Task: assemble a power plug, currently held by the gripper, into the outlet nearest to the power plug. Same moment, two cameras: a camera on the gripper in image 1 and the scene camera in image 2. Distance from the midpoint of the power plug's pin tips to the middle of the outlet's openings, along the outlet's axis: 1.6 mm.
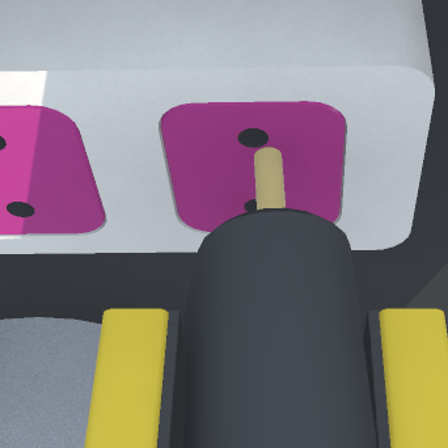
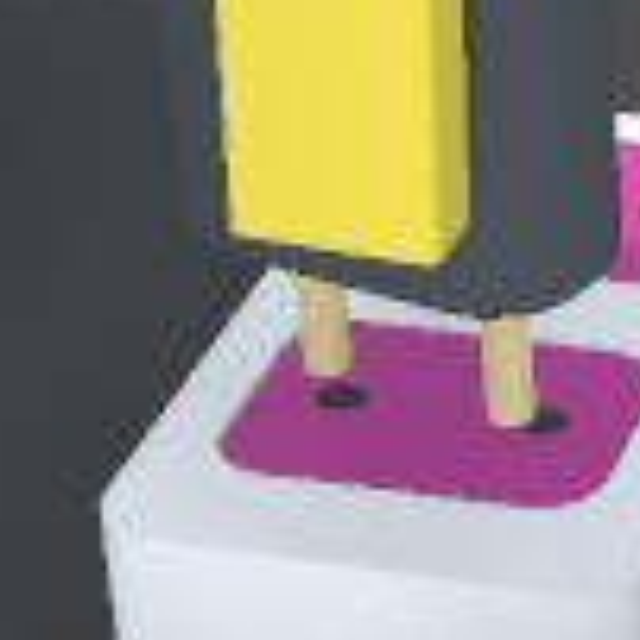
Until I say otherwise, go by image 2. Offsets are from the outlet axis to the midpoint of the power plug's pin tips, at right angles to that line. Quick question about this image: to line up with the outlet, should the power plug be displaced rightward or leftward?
It should be displaced rightward.

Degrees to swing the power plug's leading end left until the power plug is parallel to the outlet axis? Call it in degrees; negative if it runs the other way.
1

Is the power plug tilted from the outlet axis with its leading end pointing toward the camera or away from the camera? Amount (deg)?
away, 3 degrees

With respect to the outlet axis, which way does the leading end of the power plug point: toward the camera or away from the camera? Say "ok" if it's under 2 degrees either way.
away

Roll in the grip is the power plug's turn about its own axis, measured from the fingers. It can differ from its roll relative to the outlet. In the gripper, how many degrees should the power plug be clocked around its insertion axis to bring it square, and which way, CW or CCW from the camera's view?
11° CCW

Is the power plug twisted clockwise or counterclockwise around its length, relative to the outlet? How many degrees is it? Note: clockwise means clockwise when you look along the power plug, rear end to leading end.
clockwise, 12 degrees
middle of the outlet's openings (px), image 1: [255, 174]
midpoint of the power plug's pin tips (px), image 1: [257, 189]
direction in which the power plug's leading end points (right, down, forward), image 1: [-0.06, -0.77, 0.64]
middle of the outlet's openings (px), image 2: [441, 409]
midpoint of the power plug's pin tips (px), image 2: [419, 392]
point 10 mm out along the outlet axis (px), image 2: [435, 313]
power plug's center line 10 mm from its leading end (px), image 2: [411, 299]
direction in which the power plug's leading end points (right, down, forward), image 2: [-0.01, 0.77, 0.64]
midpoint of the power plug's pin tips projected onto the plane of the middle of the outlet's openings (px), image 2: [420, 407]
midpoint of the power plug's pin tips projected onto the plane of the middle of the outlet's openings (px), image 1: [257, 181]

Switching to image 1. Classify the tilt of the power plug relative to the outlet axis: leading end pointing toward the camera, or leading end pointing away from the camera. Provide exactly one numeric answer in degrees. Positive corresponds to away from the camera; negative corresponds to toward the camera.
1
